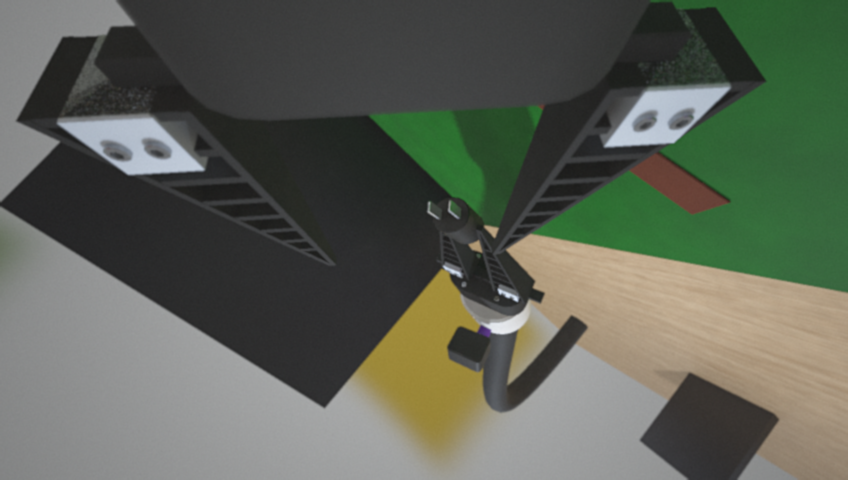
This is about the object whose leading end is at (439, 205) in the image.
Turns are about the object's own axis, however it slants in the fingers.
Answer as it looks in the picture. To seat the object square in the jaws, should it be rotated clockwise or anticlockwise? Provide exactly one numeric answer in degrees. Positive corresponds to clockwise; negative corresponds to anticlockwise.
19

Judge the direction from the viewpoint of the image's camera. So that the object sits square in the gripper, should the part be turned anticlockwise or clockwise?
clockwise

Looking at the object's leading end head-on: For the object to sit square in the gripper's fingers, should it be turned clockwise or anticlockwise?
clockwise
